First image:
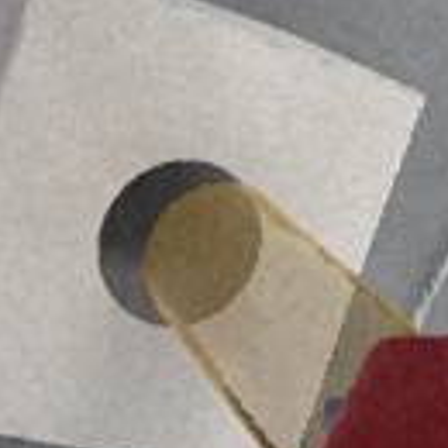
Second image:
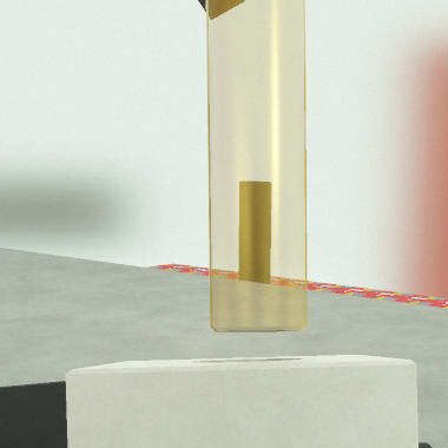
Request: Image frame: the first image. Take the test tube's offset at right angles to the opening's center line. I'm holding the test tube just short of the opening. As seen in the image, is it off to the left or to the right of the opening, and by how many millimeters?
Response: To the right, 2.9 mm

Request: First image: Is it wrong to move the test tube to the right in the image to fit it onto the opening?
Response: Yes

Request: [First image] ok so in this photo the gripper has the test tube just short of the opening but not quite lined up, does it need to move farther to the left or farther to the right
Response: farther to the left

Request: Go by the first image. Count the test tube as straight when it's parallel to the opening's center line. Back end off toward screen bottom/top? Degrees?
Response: Toward screen bottom, 2.0°
